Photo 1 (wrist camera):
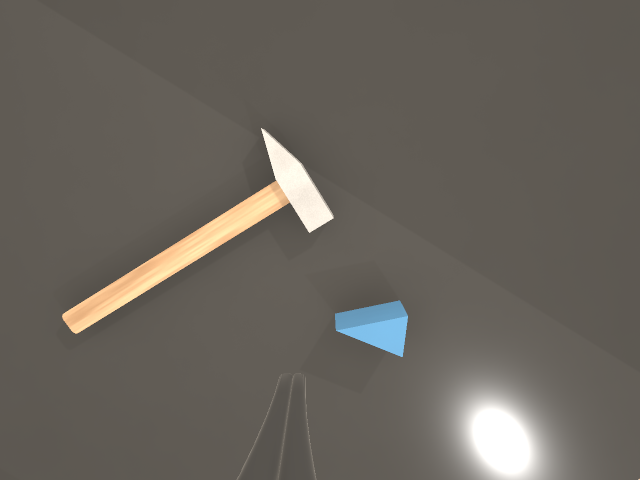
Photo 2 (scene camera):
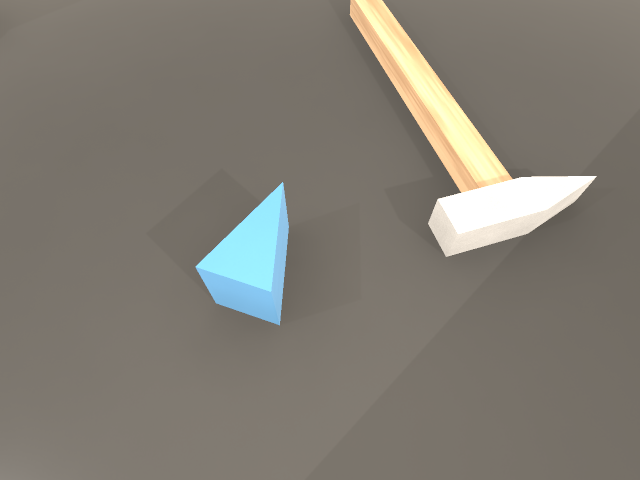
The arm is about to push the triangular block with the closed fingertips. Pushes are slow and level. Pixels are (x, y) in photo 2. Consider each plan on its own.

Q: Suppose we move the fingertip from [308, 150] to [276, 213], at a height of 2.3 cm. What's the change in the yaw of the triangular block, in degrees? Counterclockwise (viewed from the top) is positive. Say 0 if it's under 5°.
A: 0

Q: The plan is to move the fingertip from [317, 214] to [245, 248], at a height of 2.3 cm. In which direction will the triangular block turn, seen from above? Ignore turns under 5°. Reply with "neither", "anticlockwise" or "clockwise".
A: anticlockwise

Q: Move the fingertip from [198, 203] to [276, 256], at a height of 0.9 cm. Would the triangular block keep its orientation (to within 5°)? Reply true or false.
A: false

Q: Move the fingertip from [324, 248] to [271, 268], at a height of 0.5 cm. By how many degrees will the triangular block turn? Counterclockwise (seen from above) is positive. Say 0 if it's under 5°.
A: 25

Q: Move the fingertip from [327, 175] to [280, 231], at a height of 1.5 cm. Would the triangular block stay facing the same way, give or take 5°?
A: No.
